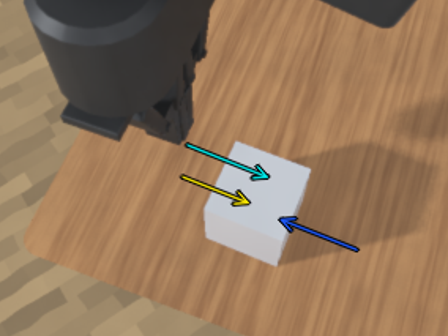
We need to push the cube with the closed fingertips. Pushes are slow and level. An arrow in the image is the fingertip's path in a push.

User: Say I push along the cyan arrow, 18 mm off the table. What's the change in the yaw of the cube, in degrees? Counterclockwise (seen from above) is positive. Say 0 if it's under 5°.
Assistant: -37
